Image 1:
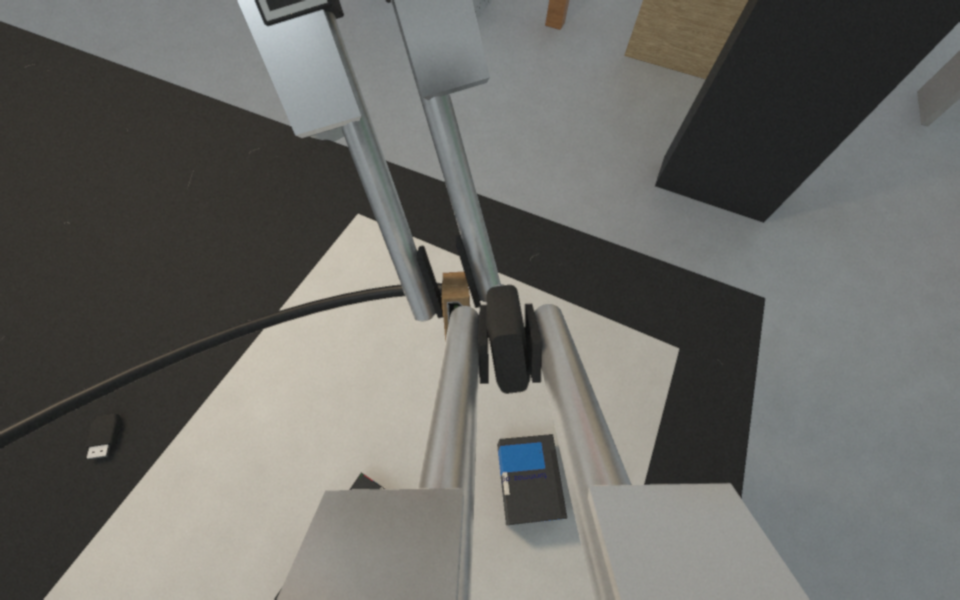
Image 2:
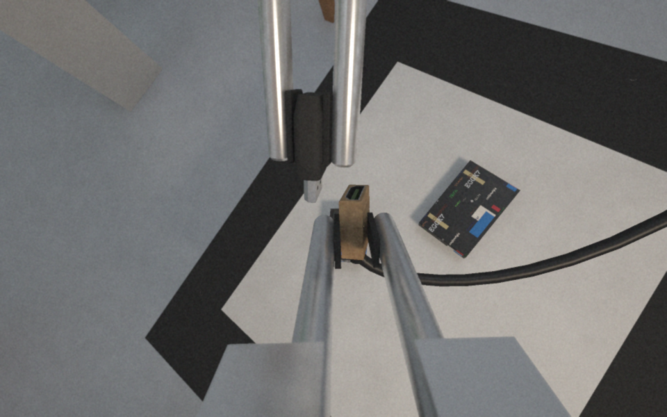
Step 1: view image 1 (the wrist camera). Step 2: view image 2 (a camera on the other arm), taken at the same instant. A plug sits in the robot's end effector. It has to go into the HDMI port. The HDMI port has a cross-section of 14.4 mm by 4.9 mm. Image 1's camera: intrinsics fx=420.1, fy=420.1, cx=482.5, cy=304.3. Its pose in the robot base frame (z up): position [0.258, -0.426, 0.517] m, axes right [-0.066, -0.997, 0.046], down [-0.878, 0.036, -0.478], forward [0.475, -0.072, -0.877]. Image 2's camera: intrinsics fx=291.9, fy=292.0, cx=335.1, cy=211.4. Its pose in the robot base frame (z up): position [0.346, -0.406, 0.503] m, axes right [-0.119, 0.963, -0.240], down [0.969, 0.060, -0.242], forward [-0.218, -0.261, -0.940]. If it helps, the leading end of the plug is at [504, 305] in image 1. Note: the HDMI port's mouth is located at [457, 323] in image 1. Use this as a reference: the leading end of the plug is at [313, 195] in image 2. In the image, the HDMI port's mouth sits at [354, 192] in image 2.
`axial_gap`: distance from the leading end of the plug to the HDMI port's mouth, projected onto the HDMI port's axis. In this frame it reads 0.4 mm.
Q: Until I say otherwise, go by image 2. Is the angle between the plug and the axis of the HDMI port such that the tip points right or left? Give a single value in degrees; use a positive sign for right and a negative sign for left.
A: -5

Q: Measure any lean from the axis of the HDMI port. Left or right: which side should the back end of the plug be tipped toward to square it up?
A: Left

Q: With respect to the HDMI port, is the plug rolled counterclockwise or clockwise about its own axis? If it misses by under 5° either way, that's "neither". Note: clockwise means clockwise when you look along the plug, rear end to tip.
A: Counterclockwise

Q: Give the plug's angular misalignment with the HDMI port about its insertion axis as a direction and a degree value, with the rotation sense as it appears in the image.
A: anticlockwise 7 deg

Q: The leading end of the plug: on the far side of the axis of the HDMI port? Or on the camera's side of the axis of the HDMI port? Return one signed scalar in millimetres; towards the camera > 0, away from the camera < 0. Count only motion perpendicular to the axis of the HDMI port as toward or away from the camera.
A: 1.4

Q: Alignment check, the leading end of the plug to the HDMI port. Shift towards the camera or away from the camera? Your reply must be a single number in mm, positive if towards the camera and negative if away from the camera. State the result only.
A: -1.4

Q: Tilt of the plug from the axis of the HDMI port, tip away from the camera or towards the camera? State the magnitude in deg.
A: Away, 2°

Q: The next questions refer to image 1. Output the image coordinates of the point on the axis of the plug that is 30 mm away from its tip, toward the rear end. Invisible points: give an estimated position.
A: [509, 354]

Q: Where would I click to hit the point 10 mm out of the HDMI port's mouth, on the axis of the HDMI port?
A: [458, 339]

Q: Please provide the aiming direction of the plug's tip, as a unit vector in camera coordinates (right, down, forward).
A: [0.01, -0.39, 0.92]

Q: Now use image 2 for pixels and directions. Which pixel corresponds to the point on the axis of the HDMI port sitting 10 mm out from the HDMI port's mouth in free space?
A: [354, 166]

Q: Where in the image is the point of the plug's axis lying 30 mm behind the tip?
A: [312, 109]

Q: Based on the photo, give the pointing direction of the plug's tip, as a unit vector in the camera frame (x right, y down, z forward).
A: [-0.03, 0.90, 0.44]

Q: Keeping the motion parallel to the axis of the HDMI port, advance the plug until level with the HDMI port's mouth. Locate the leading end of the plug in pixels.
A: [313, 196]

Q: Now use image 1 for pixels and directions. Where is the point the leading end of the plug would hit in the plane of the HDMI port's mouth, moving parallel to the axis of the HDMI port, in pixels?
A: [504, 304]

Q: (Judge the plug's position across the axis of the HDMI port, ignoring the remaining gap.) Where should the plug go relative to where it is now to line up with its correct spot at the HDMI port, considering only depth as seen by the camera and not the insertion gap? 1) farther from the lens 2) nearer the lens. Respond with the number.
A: 1

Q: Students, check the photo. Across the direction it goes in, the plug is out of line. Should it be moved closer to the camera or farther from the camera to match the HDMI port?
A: Farther
